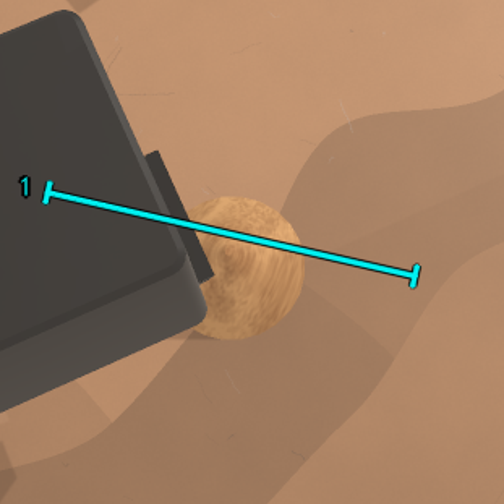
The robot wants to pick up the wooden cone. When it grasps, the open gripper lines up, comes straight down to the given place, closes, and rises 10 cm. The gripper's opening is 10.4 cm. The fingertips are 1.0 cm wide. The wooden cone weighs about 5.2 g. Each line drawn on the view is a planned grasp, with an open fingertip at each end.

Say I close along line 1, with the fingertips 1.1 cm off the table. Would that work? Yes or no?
No
